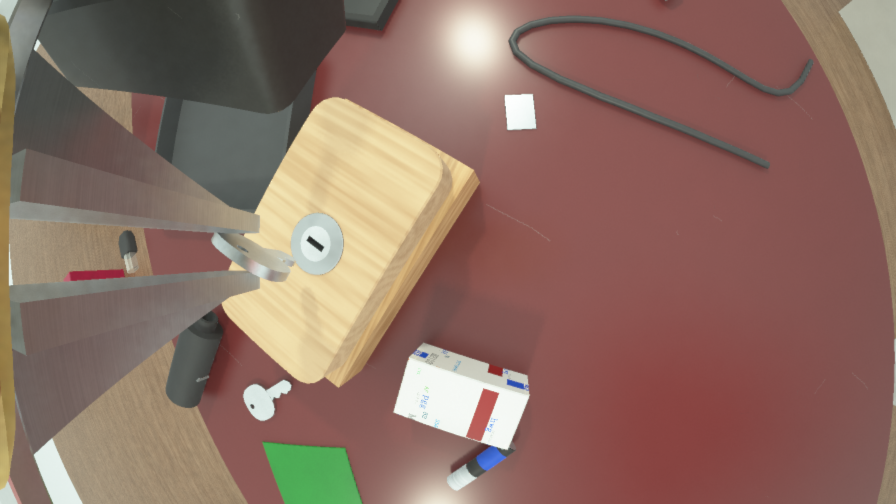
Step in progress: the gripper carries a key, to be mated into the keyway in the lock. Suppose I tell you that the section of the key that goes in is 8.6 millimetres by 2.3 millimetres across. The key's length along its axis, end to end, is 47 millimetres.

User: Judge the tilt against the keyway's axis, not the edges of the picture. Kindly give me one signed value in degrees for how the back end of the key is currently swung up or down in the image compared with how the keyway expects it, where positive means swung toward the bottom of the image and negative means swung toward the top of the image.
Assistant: -3.2°

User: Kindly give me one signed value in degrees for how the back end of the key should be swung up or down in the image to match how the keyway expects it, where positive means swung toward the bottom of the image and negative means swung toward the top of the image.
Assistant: +3.2°

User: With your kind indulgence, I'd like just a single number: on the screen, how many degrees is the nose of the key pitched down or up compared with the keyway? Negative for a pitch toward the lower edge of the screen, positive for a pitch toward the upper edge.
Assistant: -3.2°

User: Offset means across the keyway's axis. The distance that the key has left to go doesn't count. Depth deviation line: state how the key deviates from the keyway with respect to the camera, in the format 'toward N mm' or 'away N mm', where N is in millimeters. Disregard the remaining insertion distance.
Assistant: away 4.4 mm

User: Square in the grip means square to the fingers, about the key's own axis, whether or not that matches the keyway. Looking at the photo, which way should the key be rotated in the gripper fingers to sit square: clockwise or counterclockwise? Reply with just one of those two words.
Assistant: counterclockwise

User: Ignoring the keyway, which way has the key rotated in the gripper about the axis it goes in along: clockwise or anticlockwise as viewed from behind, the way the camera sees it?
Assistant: clockwise

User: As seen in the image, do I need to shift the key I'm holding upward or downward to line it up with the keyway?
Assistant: upward

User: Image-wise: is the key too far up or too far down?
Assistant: Too far down

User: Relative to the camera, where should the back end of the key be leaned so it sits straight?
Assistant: Away from the camera

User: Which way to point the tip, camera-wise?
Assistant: Toward the camera.
